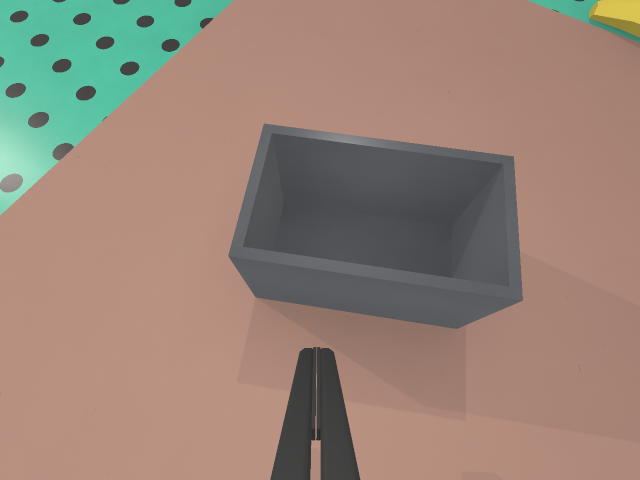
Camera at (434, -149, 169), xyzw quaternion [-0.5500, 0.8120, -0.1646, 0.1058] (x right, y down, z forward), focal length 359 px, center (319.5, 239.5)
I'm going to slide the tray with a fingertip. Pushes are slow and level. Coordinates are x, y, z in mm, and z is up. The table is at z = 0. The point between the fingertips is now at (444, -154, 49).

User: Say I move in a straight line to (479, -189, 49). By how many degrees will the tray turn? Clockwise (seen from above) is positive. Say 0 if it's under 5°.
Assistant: 0

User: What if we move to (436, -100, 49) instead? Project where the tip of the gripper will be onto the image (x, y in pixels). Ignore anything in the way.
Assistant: (156, 453)

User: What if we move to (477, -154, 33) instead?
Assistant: (285, 275)
